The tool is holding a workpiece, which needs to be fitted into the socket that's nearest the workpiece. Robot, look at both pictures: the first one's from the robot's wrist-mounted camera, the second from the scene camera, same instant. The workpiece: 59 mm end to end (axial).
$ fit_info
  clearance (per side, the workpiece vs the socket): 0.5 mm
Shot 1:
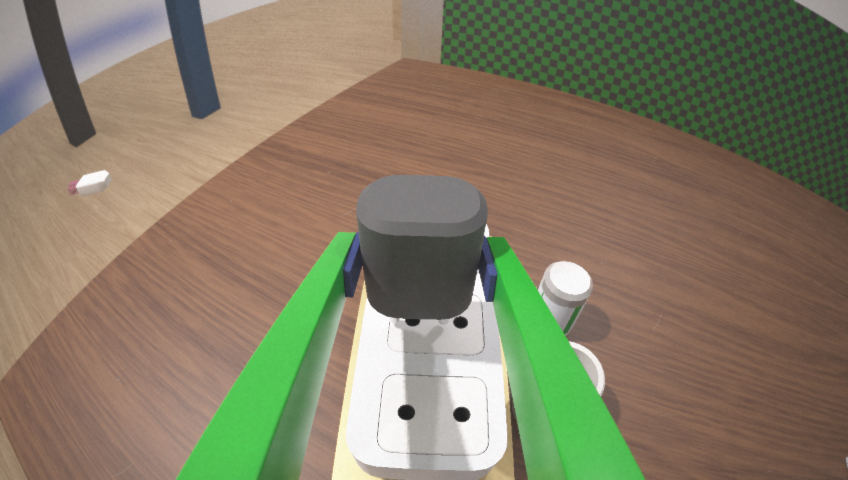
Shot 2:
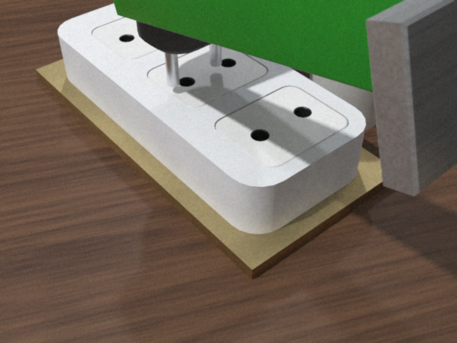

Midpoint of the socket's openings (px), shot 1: [436, 321]
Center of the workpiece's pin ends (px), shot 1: [418, 320]
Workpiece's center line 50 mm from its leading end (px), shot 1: [421, 222]
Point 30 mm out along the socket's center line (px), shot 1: [441, 271]
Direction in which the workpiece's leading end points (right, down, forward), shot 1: [-0.03, 0.72, 0.69]
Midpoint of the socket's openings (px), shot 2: [207, 72]
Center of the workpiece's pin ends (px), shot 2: [195, 74]
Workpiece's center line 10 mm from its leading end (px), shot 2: [193, 49]
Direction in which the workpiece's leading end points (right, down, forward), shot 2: [0.00, 0.74, 0.68]
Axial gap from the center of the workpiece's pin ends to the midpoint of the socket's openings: 3.0 mm
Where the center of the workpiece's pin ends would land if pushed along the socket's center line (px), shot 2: [195, 81]
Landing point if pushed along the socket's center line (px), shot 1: [418, 324]
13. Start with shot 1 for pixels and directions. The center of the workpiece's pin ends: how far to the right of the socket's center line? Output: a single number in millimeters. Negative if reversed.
-7.0
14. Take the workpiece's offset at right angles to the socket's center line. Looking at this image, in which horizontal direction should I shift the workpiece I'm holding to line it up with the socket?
To the right.
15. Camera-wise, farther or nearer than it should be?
Nearer
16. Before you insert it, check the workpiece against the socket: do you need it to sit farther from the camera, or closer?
Farther
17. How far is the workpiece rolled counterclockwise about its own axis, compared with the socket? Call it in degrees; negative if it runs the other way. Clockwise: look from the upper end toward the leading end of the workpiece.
+1
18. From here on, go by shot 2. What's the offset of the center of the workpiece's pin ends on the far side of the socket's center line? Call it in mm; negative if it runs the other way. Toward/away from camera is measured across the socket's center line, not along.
-5.7
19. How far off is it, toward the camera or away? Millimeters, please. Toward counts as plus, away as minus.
+5.7 mm
